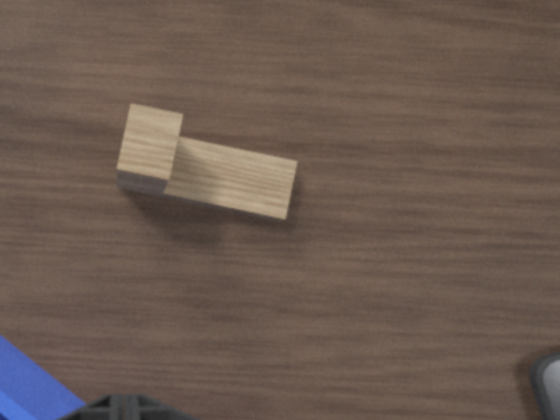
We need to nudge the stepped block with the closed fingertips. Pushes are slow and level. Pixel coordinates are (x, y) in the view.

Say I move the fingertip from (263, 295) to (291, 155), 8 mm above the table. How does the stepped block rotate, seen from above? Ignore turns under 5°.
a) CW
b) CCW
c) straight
b

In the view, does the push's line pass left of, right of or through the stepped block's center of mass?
Right of it

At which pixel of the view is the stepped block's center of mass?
(180, 164)

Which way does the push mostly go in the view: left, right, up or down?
up
